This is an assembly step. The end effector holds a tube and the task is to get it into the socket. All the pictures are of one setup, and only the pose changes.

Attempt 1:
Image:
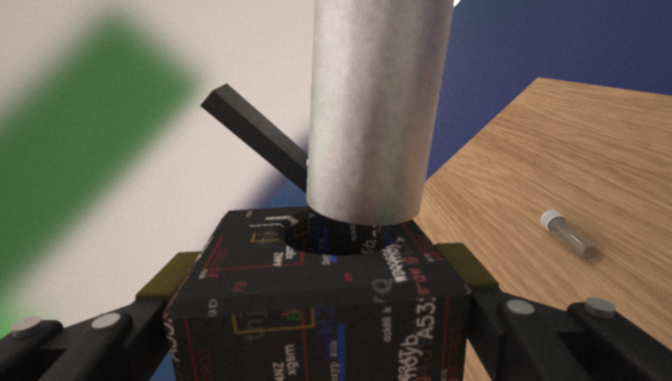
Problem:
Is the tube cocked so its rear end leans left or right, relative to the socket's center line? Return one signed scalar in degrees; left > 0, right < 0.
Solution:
-6
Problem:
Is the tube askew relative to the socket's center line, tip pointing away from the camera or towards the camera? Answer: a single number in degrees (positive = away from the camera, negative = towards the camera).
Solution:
3
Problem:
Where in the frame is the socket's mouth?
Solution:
(340, 226)
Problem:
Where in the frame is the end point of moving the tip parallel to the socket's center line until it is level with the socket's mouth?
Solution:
(363, 226)
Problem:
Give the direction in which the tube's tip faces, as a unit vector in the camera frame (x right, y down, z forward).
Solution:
[-0.07, 0.94, 0.34]

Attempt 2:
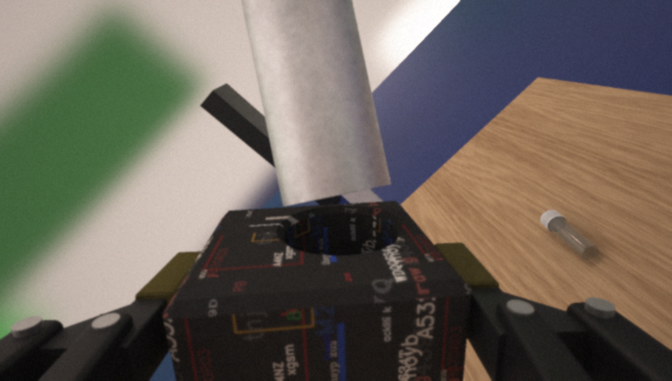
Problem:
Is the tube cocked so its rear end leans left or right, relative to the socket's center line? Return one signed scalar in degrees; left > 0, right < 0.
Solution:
10
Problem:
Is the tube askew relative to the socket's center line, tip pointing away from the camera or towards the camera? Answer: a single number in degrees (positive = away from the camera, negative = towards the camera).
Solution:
-17
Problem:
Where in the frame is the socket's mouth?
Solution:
(340, 226)
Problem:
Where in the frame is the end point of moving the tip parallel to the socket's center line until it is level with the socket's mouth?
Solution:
(337, 222)
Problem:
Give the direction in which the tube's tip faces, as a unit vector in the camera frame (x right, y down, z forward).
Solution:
[0.20, 0.98, -0.02]

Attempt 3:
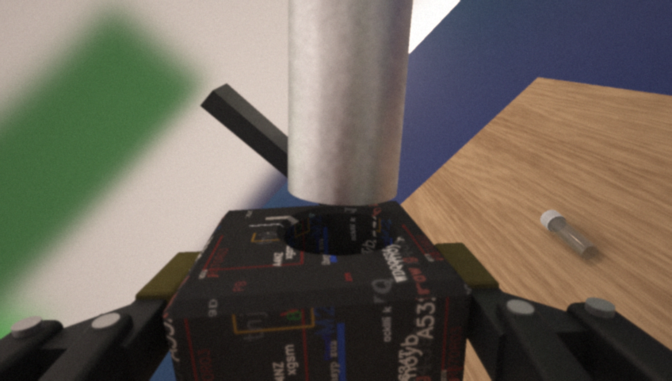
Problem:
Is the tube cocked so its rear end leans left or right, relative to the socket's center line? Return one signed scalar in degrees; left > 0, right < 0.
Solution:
-4
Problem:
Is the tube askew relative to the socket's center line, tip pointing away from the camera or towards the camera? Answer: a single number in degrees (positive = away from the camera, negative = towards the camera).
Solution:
-1
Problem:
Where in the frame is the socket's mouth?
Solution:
(340, 226)
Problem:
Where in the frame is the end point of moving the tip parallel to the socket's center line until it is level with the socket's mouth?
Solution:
(343, 220)
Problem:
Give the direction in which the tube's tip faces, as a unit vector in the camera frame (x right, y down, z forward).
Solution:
[-0.04, 0.96, 0.26]

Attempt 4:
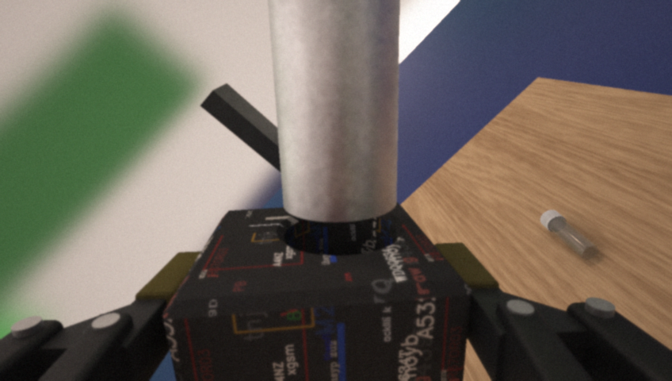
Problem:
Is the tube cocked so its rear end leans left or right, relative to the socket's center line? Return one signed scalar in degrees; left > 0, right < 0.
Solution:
0
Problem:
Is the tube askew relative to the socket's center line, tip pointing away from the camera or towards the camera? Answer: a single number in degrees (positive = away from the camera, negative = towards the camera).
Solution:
0
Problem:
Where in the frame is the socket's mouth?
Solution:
(340, 226)
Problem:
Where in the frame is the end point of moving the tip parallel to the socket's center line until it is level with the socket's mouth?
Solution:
(340, 226)
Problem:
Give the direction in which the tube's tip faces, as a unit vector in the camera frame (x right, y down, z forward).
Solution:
[0.03, 0.96, 0.28]

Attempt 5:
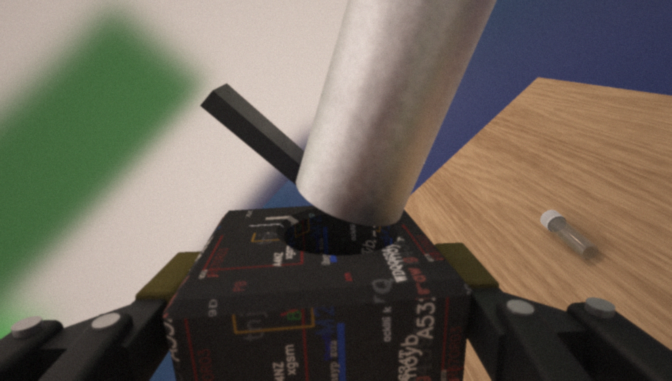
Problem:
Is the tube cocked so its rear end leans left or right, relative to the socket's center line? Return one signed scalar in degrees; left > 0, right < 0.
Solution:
-19
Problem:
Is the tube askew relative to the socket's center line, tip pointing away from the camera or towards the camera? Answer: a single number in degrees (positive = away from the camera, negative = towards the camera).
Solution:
8
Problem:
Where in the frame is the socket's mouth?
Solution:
(340, 226)
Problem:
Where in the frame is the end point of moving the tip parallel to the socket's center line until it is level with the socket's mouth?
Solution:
(349, 222)
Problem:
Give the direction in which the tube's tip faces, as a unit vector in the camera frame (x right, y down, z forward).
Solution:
[-0.30, 0.87, 0.40]

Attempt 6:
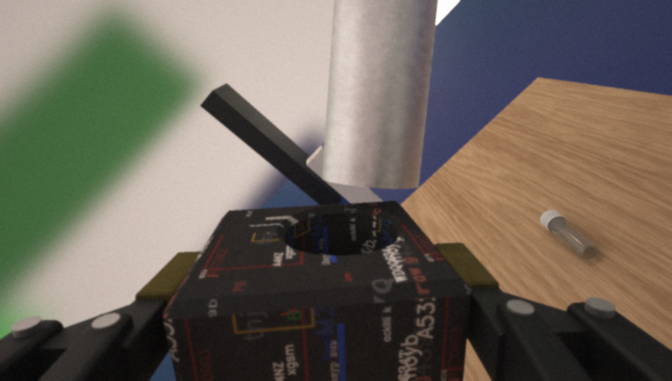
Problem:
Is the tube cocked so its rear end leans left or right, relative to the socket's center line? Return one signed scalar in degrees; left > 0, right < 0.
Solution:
-6
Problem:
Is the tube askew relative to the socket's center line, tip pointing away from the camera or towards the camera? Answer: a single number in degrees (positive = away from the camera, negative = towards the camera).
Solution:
-9
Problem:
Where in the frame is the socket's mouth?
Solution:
(340, 226)
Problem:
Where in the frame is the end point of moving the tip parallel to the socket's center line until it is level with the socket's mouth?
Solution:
(369, 205)
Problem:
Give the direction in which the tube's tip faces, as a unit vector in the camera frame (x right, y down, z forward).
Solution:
[-0.07, 0.99, 0.14]

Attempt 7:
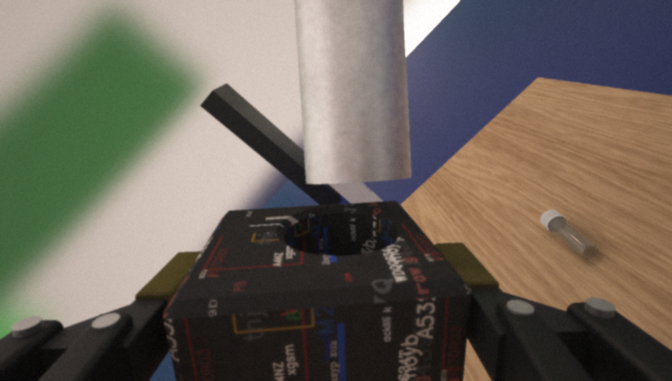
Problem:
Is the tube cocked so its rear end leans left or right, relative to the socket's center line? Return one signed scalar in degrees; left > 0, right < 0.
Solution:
2
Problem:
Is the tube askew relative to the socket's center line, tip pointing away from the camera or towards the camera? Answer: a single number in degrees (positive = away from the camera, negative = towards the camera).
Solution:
-12
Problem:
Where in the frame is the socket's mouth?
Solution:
(340, 226)
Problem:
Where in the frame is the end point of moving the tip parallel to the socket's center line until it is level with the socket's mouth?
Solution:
(358, 214)
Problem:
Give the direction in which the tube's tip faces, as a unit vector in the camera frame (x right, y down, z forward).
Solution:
[0.06, 1.00, 0.07]

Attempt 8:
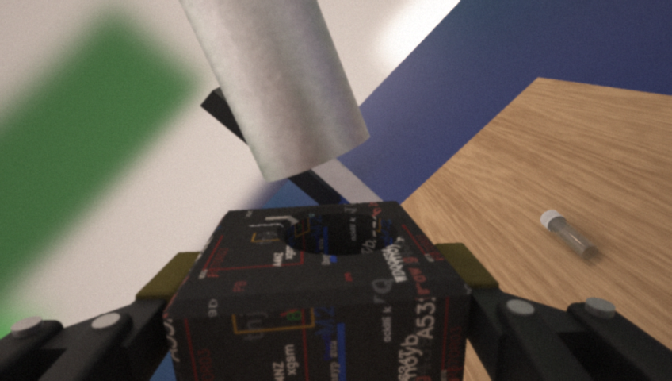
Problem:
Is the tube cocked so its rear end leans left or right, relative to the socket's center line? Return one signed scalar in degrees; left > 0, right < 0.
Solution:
21
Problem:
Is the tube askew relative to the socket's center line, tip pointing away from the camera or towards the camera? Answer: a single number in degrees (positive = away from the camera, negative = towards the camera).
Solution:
-3
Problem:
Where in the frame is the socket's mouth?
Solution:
(340, 226)
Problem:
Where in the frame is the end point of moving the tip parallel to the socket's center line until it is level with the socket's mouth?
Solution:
(320, 223)
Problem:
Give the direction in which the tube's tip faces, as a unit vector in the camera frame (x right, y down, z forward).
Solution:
[0.38, 0.89, 0.23]
